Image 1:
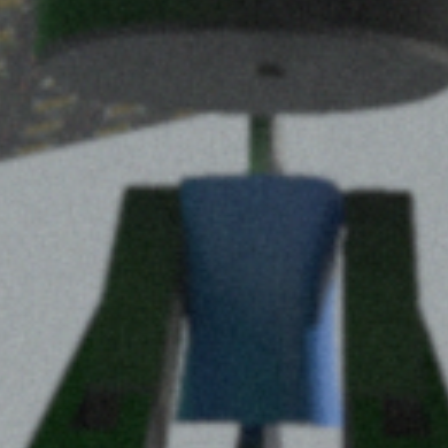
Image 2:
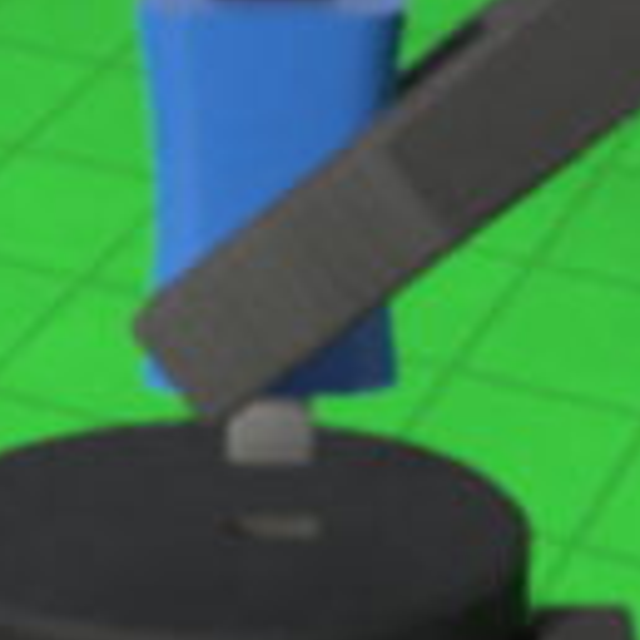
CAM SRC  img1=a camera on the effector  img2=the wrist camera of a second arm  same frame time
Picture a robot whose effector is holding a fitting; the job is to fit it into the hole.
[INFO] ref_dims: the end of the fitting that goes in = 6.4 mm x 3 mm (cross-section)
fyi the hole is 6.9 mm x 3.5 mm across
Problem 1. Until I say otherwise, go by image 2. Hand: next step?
It's lined up and straight, so slide it straight in.
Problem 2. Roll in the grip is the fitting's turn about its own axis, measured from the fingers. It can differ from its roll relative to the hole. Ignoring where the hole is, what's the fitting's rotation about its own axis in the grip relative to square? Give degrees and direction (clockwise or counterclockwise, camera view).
10° counterclockwise
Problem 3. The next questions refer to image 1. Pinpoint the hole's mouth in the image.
[267, 70]
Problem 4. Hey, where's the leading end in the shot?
[266, 120]
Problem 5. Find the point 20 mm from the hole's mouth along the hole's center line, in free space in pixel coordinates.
[263, 253]
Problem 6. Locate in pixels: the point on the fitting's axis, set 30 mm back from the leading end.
[260, 397]
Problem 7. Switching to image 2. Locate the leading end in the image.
[271, 456]
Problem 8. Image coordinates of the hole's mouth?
[272, 526]
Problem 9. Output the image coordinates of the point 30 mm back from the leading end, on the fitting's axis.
[272, 40]
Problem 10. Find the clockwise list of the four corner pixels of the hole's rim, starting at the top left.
[226, 518], [318, 518], [318, 535], [225, 534]
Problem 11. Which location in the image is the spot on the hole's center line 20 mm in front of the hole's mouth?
[271, 262]
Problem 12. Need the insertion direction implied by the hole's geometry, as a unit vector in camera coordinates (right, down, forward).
[0.00, 0.91, 0.42]
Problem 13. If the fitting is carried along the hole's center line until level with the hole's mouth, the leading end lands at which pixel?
[272, 527]
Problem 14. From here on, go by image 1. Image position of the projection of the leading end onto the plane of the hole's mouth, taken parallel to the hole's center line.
[268, 70]
